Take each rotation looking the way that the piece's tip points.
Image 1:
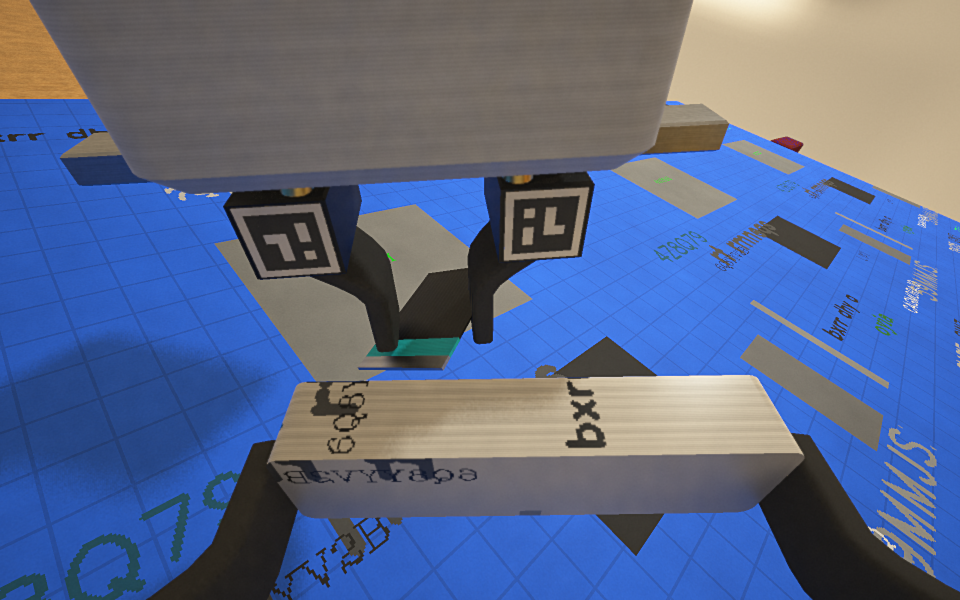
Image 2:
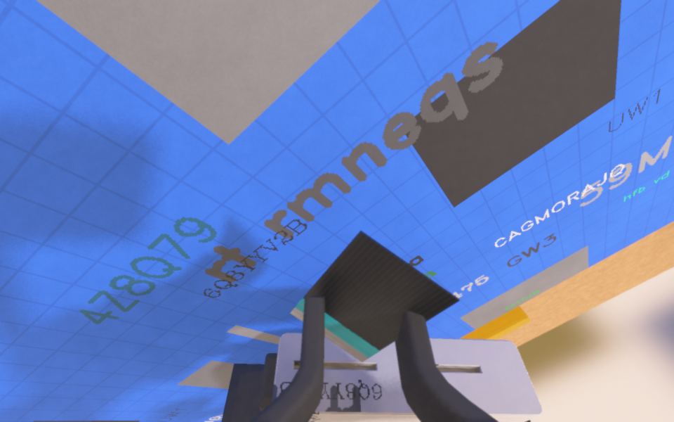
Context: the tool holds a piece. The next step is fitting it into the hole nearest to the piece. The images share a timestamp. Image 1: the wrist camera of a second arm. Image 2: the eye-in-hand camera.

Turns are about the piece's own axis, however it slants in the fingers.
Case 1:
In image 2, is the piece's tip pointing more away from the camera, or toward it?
away
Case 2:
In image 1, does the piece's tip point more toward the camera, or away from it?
toward
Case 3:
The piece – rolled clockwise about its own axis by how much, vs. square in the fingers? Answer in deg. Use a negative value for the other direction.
23
